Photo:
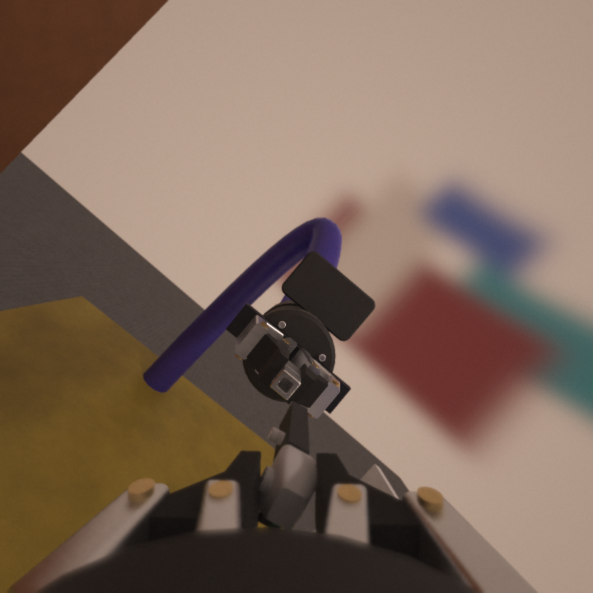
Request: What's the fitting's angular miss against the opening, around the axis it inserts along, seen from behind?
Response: 11 degrees counterclockwise
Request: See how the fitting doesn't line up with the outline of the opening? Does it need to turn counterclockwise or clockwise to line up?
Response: clockwise
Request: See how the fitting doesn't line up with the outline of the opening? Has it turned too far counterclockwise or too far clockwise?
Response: counterclockwise
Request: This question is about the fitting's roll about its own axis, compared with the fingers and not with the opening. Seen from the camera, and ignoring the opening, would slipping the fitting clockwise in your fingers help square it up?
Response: No
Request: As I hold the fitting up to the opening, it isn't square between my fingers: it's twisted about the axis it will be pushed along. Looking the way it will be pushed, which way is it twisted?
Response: Clockwise
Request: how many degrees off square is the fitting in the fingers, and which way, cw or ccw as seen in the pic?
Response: 27° cw
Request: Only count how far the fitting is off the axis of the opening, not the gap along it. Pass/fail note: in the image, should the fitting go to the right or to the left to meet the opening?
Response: To the left
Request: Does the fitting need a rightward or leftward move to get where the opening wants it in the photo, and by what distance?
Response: Leftward, 5.0 mm
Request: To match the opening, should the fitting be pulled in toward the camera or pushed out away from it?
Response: Pulled in
